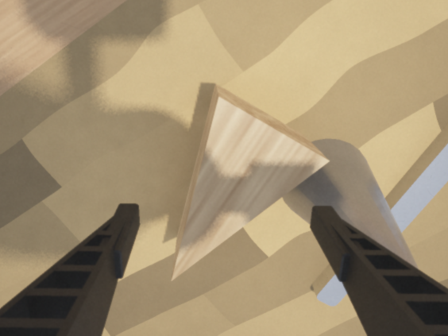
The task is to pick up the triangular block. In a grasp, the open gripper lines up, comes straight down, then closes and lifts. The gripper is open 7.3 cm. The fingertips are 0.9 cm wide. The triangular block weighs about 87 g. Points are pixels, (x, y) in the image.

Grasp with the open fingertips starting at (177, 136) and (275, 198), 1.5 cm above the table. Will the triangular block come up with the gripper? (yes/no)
yes
